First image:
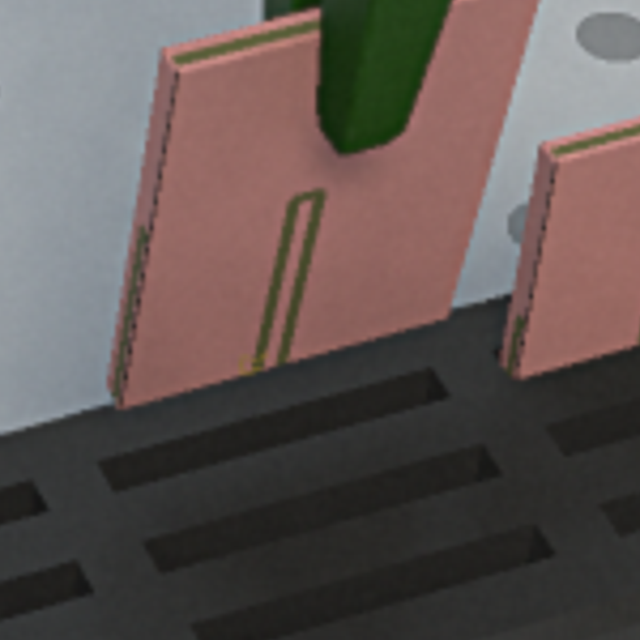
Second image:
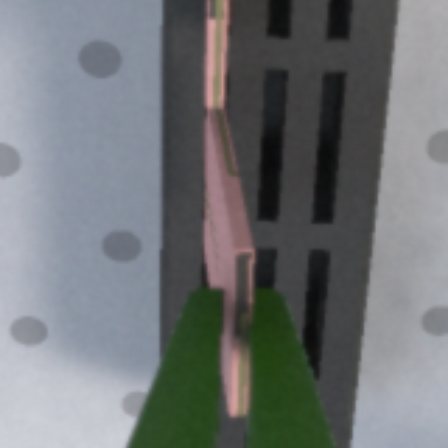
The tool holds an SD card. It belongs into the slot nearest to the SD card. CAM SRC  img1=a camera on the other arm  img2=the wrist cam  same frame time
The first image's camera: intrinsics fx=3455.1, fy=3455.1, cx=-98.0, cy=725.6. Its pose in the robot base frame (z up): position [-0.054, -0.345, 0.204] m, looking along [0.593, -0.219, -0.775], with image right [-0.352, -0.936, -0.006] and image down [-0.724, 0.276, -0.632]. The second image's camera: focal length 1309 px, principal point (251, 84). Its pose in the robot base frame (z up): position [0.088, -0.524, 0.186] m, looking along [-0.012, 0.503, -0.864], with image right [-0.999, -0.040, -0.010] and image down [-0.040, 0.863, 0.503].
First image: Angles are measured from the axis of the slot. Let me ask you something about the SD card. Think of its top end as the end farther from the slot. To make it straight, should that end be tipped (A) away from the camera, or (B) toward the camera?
A

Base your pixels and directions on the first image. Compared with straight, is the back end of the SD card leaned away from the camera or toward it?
Toward the camera

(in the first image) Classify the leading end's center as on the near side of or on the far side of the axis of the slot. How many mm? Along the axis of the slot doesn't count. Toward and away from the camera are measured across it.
0.2 mm to the near side

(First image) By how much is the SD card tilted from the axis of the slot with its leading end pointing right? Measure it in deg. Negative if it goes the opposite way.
-4
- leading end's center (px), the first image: (278, 353)
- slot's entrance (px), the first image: (275, 429)
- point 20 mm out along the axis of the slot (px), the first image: (299, 209)
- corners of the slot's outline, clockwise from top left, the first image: (95, 461), (431, 366), (451, 397), (114, 493)
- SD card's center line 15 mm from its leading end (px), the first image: (312, 203)
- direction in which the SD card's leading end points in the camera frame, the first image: [-0.05, 0.53, 0.84]
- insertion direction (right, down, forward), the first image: [0.01, 0.63, 0.77]
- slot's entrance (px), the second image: (215, 145)
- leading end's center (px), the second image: (213, 178)
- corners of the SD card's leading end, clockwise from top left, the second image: (206, 100), (222, 100), (219, 250), (204, 251)
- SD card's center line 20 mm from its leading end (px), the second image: (229, 271)
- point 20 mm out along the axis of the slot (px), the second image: (210, 233)
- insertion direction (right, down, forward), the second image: [0.01, -0.50, 0.86]
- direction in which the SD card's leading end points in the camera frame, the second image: [-0.12, -0.49, 0.86]
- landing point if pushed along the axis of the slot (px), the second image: (215, 148)
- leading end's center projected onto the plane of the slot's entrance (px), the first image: (269, 430)

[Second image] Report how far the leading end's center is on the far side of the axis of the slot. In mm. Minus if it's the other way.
0.4

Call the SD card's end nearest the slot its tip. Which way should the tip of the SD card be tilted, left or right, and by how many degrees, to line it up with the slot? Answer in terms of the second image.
Right, 8 degrees
